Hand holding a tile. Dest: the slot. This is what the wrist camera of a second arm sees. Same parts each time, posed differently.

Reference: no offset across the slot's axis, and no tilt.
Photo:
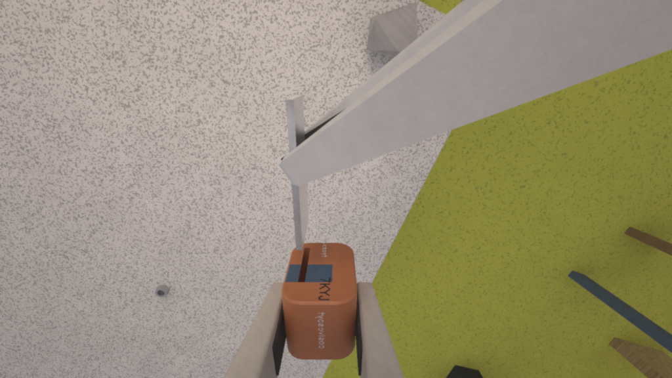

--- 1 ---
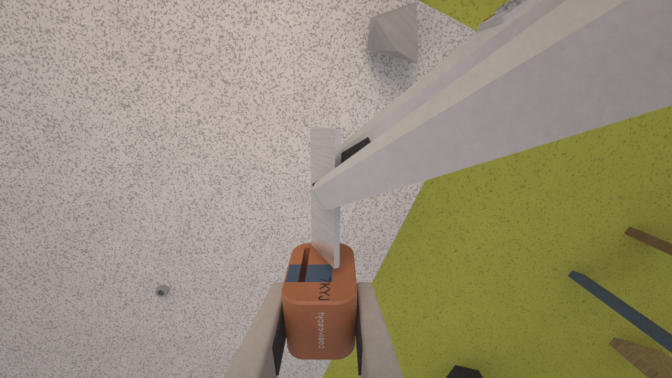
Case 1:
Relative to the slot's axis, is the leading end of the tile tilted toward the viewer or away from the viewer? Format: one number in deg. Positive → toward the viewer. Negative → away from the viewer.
+8
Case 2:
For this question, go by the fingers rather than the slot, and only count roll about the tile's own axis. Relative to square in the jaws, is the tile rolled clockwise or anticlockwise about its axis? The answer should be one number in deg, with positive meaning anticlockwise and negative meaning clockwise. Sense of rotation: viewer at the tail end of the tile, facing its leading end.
+28
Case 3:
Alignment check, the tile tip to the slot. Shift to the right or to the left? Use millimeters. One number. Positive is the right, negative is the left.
-7.8
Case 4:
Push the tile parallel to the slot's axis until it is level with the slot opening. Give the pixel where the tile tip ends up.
[324, 263]

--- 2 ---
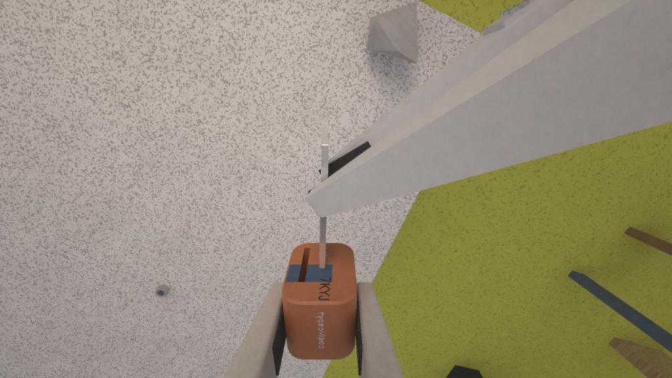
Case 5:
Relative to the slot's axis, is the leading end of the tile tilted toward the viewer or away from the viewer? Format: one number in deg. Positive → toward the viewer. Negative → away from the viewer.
-4
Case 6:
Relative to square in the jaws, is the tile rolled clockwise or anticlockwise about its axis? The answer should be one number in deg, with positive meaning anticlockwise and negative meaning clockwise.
+8
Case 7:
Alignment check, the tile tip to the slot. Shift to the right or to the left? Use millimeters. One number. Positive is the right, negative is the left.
-7.2
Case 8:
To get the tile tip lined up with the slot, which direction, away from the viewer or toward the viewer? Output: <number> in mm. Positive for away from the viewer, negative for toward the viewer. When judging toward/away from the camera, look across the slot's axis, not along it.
-6.3
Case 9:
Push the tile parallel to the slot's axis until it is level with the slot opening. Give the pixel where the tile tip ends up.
[322, 252]

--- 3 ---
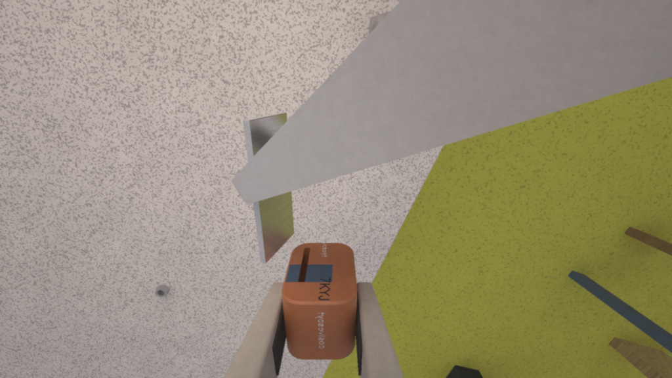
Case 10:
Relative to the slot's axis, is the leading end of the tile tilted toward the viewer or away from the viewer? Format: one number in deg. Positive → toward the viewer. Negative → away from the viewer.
0
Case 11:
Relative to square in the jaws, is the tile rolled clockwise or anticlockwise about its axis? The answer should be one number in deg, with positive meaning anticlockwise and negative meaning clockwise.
0
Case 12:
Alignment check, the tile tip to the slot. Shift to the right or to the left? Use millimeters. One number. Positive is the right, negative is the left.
+9.4
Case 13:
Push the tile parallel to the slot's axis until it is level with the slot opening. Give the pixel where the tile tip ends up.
[280, 263]

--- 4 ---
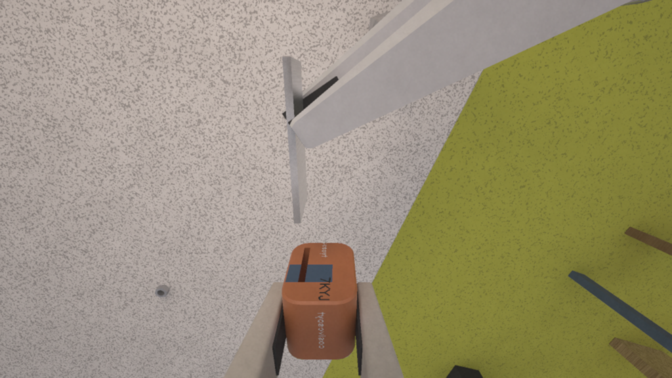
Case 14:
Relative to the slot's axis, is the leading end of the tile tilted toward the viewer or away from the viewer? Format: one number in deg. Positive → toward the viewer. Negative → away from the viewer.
0
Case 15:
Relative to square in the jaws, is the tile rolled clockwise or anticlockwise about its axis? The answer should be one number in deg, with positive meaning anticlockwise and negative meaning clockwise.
-15
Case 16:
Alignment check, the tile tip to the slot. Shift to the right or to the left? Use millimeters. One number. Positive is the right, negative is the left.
+0.1
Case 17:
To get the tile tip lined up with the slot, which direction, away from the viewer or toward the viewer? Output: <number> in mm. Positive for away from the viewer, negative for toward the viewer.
+0.1
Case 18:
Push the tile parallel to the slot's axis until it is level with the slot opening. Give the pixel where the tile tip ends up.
[304, 263]

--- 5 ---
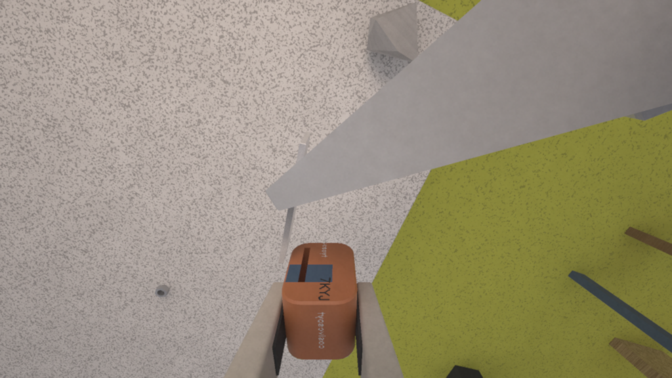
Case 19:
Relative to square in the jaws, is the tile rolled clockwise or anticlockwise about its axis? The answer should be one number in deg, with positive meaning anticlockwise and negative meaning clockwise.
+22
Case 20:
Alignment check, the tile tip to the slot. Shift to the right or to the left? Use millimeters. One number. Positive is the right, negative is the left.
+7.4
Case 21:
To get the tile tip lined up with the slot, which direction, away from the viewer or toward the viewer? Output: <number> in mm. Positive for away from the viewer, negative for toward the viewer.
-11.3
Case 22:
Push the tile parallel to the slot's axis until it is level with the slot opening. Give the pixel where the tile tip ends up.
[285, 248]
